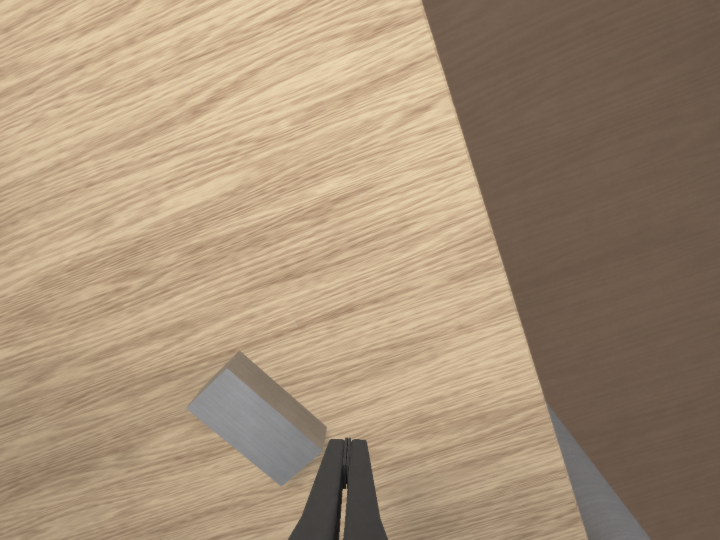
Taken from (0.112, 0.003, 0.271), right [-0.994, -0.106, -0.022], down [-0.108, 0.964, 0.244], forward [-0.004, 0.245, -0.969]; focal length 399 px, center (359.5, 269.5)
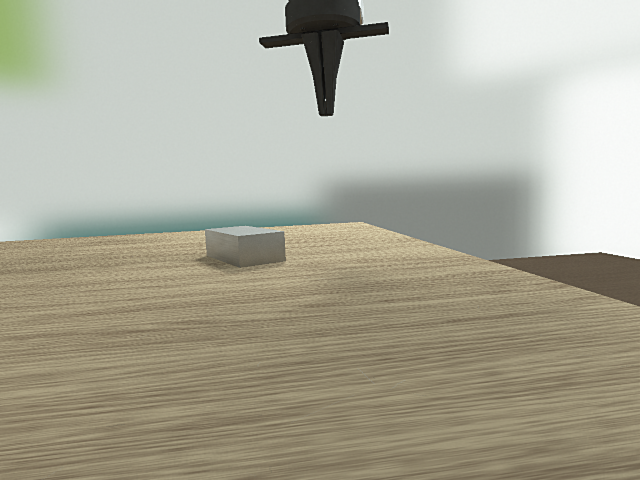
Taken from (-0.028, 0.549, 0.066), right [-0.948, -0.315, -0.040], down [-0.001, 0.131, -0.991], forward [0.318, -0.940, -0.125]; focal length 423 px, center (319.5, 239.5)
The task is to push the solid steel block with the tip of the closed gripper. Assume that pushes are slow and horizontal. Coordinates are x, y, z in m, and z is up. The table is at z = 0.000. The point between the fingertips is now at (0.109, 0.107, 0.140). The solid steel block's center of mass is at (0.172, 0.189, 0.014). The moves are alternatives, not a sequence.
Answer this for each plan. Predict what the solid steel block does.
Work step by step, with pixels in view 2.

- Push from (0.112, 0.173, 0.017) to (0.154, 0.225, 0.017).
Center of mass: (242, 244)
Path: (306, 239) to (241, 246)
Looking along the push, its line passes 0.037 m left of the center of mass.
Pushing on the left turns it clockwise.
Answer: It slides, and turns clockwise by about 40° (seen from above).

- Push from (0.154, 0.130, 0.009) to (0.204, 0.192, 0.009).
Center of mass: (242, 244)
Path: (284, 241) to (213, 249)
Looking along the push, its line passes 0.023 m right of the center of mass.
Pushing on the right turns it counterclockwise.
Answer: It slides, and turns counterclockwise by about 50° (seen from above).

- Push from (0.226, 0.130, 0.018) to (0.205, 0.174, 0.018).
Center of mass: (242, 244)
Path: (225, 232) to (221, 237)
Looking along the push, its line passes 0.023 m right of the center of mass.
Pushing on the right turns it counterclockwise.
Answer: It slides, and turns counterclockwise by about 10° (seen from above).

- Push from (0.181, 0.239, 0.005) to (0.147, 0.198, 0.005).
Center of mass: (242, 244)
Path: (206, 262) to (262, 255)
Looking along the push, its line passes 0.025 m right of the center of mass.
Pushing on the right turns it counterclockwise.
Answer: It slides, and turns counterclockwise by about 40° (seen from above).

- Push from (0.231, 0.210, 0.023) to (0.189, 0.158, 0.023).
Center of mass: (242, 244)
Path: (177, 237) to (242, 231)
Looking along the push, its line passes 0.032 m left of the center of mass.
Pushing on the left turns it clockwise.
Answer: It slides, and turns clockwise by about 40° (seen from above).

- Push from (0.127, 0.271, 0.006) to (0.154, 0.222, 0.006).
Center of mass: (242, 244)
Path: (244, 269) to (243, 258)
The line of the push goes through the center of mass.
That leaves almost no lever to turn it.
Answer: It slides along with almost no turn.
